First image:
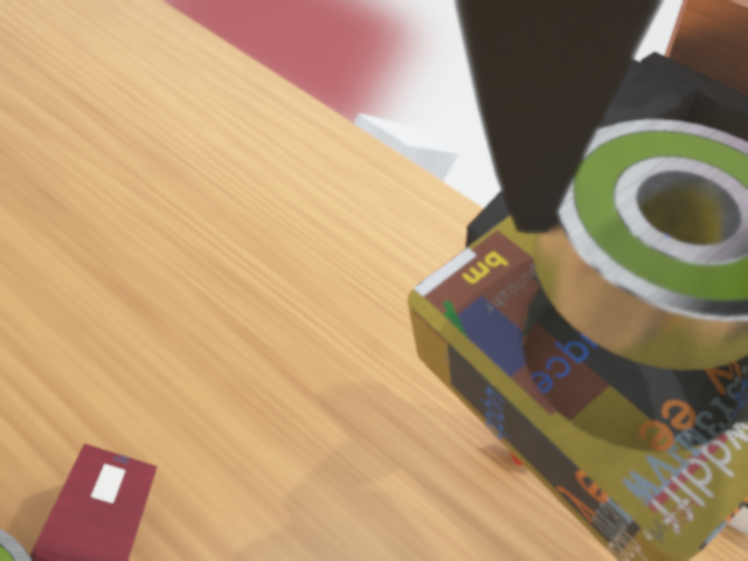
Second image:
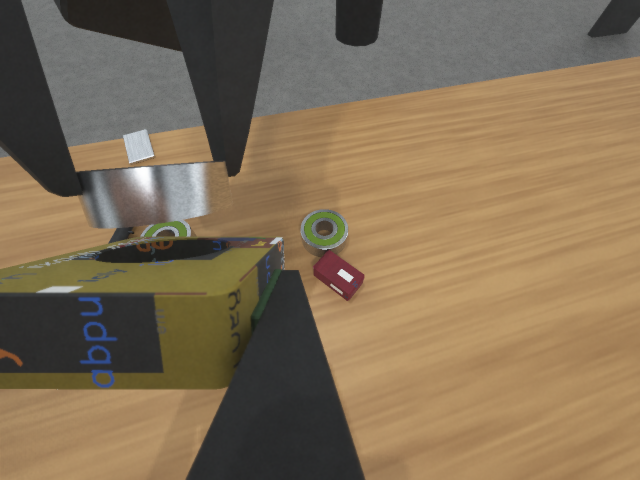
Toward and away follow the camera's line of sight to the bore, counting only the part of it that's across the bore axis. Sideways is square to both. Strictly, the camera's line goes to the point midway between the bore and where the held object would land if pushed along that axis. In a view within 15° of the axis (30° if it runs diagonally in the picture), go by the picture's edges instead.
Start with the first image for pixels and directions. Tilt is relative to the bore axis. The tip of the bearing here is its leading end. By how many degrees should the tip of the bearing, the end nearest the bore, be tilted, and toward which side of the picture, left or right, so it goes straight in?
7° to the right

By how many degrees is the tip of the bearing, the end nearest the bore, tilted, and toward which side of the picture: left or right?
7° to the left

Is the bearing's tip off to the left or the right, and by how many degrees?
The left, 7°

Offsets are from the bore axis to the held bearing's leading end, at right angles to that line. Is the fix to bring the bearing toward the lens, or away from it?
Toward the lens, 6.1 mm.

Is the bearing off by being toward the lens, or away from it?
Away from the lens, 6.1 mm.

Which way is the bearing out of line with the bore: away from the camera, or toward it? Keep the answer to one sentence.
It is out of line away from the camera.

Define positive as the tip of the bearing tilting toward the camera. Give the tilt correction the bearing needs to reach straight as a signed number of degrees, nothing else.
-5

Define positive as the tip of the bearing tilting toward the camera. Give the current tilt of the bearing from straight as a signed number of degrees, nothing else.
5
